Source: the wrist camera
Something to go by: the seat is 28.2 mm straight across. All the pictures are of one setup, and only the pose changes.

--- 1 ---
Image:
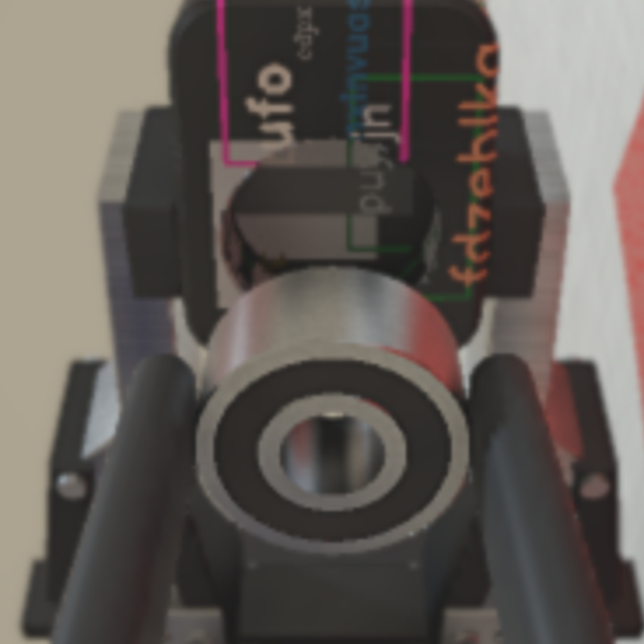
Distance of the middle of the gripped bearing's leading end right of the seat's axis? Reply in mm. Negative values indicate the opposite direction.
0.0

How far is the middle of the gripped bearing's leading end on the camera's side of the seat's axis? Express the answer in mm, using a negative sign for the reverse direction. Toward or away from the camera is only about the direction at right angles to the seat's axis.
-0.1

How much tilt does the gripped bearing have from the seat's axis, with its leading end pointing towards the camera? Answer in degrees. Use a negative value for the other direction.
0

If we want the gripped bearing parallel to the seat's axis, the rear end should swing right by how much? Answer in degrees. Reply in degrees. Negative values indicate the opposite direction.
0

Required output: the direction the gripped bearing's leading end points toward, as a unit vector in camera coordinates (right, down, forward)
[0.00, -0.45, 0.89]

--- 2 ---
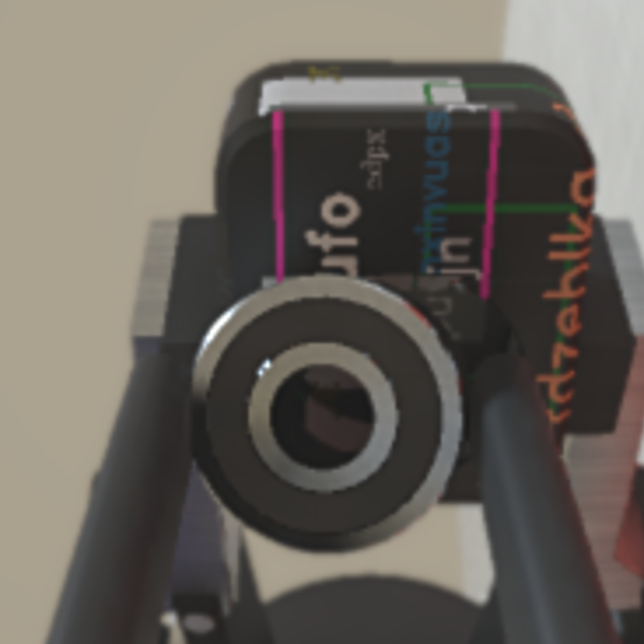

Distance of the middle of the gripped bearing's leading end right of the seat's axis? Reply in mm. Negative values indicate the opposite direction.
-6.3

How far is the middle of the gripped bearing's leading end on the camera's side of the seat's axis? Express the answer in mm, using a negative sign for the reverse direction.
3.1

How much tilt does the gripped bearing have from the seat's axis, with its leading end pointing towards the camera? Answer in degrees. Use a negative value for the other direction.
-31

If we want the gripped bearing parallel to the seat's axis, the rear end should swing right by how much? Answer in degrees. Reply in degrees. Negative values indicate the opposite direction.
8

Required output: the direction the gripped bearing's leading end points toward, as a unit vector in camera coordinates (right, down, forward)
[0.17, 0.07, 0.98]

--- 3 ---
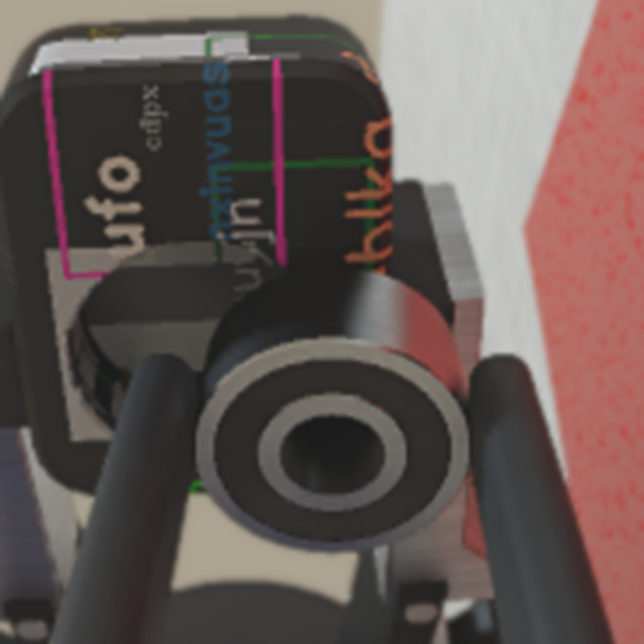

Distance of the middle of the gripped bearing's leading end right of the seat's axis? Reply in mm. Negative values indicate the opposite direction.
13.8

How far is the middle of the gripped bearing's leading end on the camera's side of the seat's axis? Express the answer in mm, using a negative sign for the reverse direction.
-2.2

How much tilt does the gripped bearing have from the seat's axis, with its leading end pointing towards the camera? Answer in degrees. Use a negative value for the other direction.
1

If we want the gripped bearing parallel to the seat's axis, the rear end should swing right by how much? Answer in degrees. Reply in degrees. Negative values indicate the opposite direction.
5

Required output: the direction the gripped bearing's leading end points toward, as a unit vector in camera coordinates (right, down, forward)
[0.00, -0.46, 0.89]

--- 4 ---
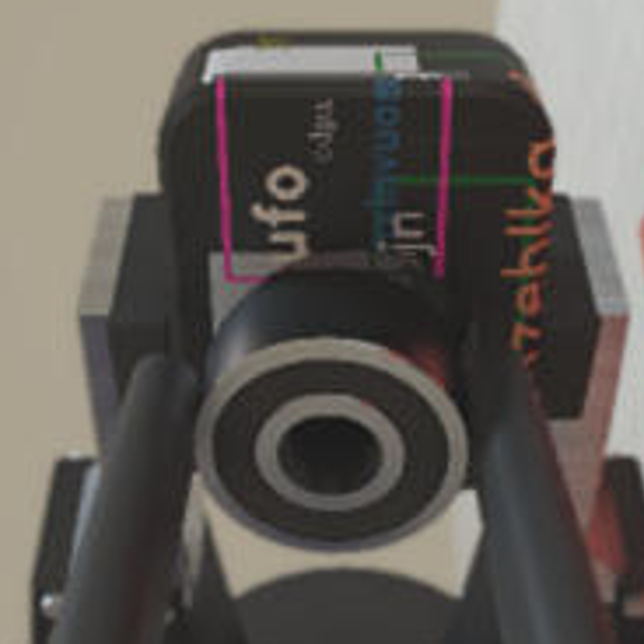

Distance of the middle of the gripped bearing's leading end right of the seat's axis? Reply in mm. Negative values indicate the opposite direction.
-1.9

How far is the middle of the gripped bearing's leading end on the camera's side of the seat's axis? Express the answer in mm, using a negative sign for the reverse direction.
0.9

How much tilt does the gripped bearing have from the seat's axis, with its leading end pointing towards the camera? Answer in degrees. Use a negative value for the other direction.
0

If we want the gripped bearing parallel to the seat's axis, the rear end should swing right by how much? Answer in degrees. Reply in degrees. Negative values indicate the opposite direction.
3

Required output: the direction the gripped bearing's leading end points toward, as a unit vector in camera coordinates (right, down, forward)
[0.05, -0.46, 0.89]

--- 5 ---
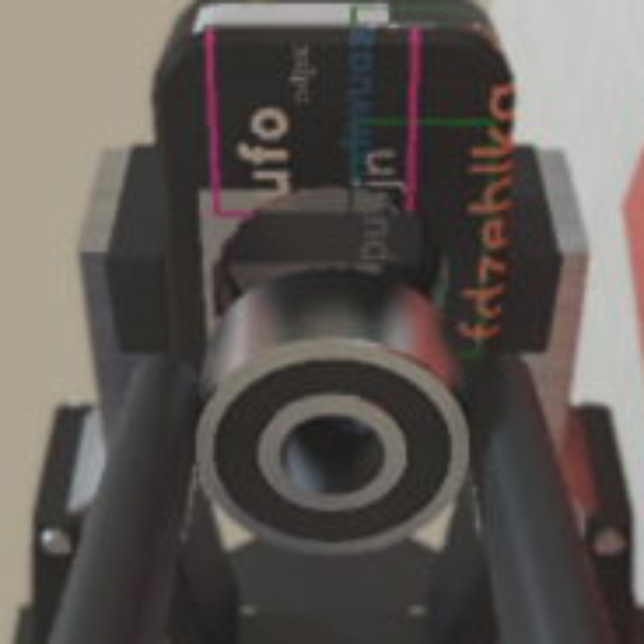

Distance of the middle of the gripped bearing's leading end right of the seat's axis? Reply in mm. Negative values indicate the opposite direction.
0.0

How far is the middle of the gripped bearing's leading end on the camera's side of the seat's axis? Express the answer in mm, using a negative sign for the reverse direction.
0.0

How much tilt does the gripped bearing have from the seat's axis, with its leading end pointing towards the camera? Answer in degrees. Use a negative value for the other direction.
0

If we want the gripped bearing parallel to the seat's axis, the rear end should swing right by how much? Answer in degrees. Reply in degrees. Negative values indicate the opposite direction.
0

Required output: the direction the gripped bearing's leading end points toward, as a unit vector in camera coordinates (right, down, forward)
[0.00, -0.46, 0.89]

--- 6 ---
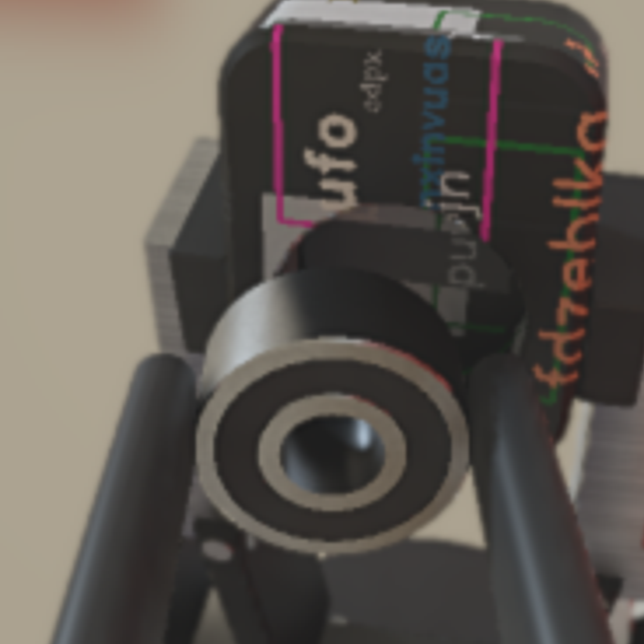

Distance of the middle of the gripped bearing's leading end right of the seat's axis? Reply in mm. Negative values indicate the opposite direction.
-4.7

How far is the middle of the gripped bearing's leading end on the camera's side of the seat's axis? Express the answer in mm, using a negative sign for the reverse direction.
-4.2

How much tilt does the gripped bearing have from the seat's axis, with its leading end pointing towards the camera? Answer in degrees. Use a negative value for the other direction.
-4

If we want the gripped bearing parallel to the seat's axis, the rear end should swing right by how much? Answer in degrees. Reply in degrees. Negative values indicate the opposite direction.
-12

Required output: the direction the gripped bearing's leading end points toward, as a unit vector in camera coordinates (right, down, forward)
[0.00, -0.46, 0.89]

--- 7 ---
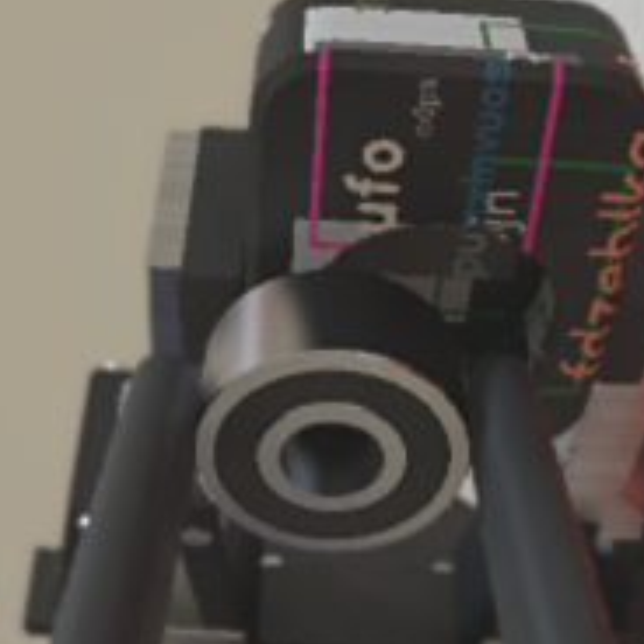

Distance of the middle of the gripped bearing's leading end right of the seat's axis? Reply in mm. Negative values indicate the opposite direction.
-10.5

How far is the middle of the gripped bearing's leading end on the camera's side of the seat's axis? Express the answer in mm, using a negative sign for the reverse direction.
-1.6

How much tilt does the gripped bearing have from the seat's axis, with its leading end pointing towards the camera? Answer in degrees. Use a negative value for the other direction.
-4

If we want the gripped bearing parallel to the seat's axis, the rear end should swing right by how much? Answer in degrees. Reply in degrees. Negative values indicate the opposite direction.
0

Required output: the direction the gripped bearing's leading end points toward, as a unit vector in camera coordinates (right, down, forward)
[0.01, -0.52, 0.85]

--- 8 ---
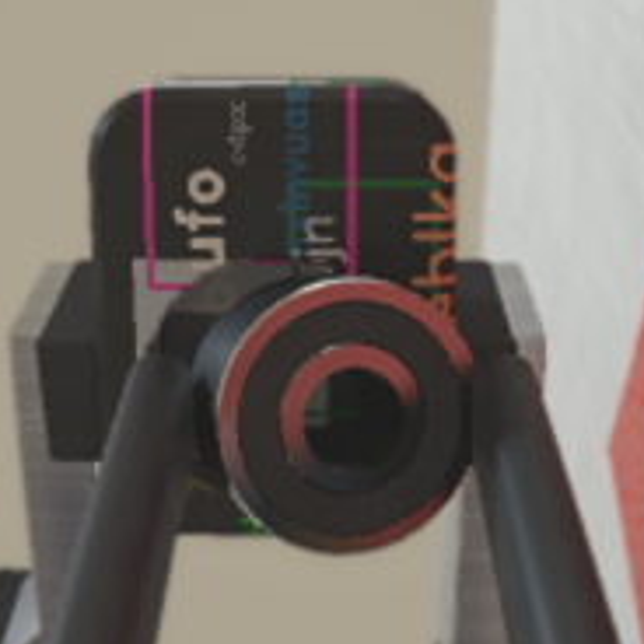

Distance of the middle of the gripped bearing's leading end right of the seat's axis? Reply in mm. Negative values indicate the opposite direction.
4.6

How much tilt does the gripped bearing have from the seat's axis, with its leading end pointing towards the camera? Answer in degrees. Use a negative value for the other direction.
-14

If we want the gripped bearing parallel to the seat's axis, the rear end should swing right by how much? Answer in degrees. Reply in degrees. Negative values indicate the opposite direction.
-17

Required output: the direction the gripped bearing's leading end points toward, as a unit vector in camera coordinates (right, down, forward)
[-0.32, 0.03, 0.95]
